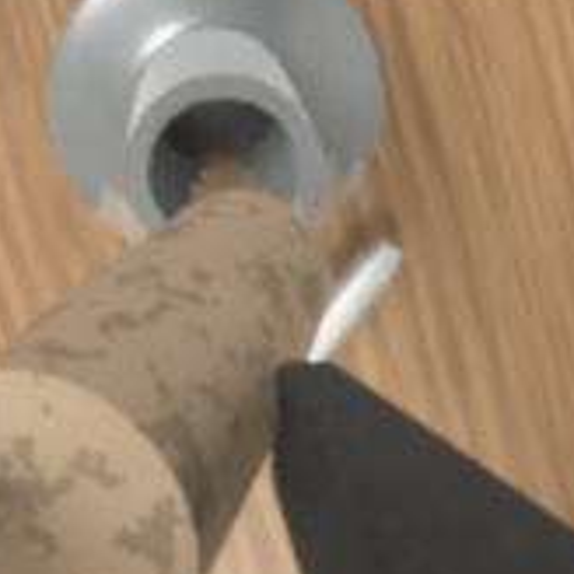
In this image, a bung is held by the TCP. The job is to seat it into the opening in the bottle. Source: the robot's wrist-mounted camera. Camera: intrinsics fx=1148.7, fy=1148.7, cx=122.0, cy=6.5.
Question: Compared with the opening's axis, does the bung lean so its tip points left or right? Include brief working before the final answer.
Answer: Tip at (248, 271)
30 mm back along its center line: (122, 428)
If it were straight, that would be at (273, 418)
The difference has a component of 153.1 px left
At about 13.73 px/mm, that's 153.1 / 13.73 = 11.2 mm
Its rear end leans asin(11.2 / 30) = 22° that way, so its tip points right
Answer: right

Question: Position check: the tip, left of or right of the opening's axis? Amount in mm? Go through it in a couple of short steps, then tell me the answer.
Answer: Tip at (248, 271), opening at (223, 172)
Gap along the axis ≈ 40.9 mm
Pushed straight in, it lands at (230, 164)
Its miss has a component of 8.7 px right
Scale that way ≈ 7.55 px/mm
Offset = 8.7 / 7.55 = 1.2 mm
Answer: right, 1.2 mm

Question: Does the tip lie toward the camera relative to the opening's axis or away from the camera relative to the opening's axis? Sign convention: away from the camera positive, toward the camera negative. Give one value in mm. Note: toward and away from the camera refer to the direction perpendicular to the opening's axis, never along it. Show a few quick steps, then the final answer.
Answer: Tip at (248, 271), opening at (223, 172)
Gap along the axis ≈ 40.9 mm
Pushed straight in, it lands at (230, 164)
Its miss has a component of 6.8 px toward the camera
Scale that way ≈ 7.36 px/mm
Offset = 6.8 / 7.36 = 0.9 mm
Answer: -0.9
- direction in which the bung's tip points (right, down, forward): [0.41, -0.18, 0.89]
